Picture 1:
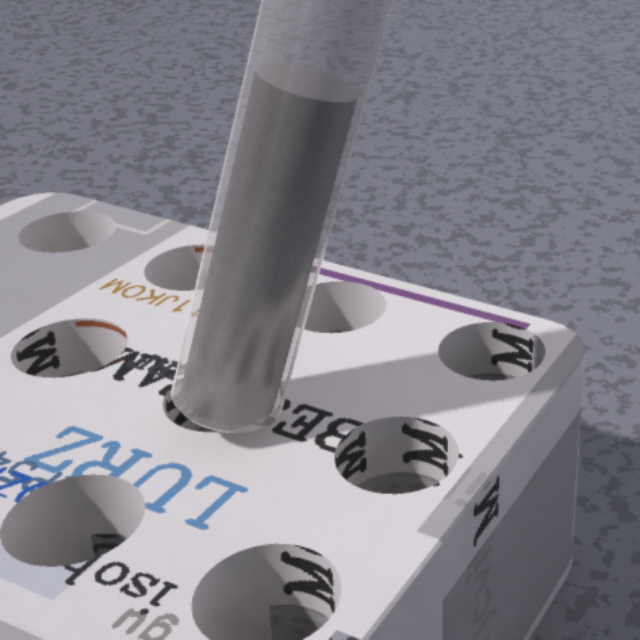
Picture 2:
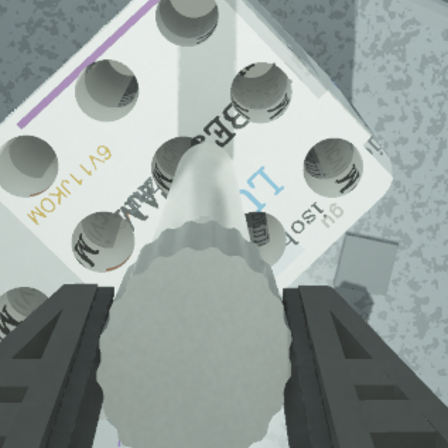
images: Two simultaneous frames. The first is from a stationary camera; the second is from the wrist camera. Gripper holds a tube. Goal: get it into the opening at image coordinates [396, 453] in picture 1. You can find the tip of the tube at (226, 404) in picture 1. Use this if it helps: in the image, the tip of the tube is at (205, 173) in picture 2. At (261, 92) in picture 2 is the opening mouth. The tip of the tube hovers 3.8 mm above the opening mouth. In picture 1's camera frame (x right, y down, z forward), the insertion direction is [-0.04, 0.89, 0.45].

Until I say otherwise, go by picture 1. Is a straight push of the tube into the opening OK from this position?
No. Tilt the tube's rear end 17° left and 2° towards the camera, pivoting on its tip. Shift the tube 29.2 mm right and 14.5 mm towards the camera. Then push it straight in.
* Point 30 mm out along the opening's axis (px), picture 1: (393, 307)
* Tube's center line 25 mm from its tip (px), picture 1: (256, 283)
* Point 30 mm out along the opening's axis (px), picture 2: (270, 128)
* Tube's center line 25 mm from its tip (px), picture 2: (204, 190)
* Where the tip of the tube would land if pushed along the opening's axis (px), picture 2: (205, 167)
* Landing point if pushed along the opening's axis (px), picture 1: (228, 421)
